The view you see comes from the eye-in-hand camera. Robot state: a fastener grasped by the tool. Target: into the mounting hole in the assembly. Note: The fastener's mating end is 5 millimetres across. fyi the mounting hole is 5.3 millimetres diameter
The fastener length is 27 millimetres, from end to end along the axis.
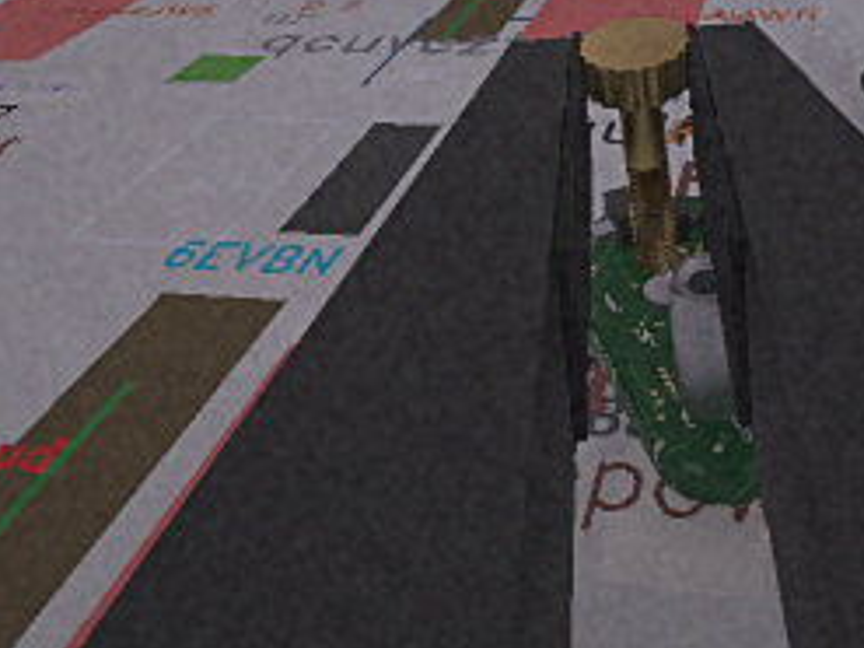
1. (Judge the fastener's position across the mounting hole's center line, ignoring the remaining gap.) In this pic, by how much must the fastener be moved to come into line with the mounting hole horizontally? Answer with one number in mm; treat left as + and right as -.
-5.9 mm

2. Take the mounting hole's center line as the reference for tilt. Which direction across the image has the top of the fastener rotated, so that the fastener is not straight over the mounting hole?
Left

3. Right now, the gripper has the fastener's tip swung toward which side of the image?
Right

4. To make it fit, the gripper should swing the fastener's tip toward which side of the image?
Left

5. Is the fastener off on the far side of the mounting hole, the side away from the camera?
No

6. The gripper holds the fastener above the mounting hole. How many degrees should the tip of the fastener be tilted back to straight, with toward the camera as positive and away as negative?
+3.6°
